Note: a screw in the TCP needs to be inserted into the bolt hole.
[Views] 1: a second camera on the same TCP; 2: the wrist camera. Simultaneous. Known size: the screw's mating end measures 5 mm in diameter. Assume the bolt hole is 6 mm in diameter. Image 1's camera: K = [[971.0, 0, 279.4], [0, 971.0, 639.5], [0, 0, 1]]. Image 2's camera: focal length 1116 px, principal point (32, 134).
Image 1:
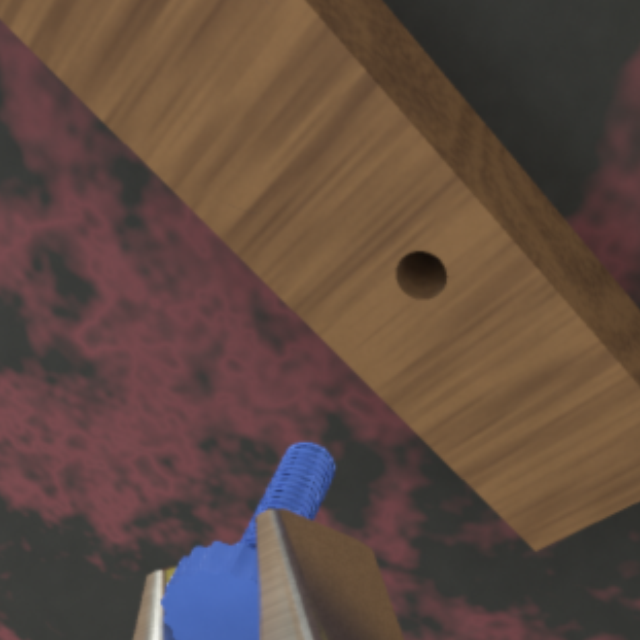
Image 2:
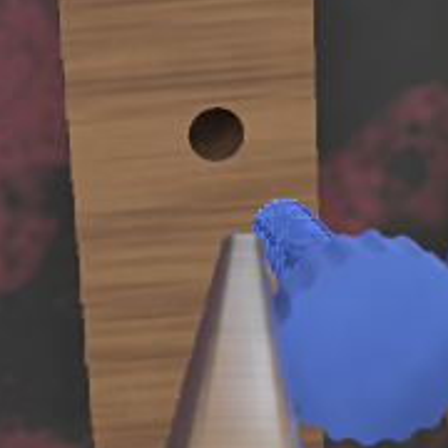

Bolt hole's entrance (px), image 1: (421, 275)
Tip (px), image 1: (310, 462)
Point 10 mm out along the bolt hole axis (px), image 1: (400, 322)
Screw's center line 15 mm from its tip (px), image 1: (258, 570)
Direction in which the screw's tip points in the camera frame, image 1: [0.31, -0.71, 0.63]
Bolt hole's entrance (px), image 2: (216, 134)
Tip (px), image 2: (282, 229)
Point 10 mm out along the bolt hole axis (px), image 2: (232, 159)
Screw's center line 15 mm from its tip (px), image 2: (343, 305)
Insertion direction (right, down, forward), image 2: [0.00, -0.25, 0.97]
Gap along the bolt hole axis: 36.2 mm
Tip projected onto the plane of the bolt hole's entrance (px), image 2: (209, 116)
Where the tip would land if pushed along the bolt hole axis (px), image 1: (405, 266)
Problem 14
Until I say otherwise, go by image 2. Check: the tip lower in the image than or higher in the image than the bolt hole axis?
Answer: Higher
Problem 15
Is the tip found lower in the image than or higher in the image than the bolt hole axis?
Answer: Higher
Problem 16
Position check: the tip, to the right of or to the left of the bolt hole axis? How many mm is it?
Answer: 0.9 mm left
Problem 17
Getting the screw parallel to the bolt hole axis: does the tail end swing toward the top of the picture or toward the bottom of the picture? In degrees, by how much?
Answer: 1° down
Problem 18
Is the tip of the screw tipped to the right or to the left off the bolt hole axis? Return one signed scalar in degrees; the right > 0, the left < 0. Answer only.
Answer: -2
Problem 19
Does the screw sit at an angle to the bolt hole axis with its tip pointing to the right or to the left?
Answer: Left
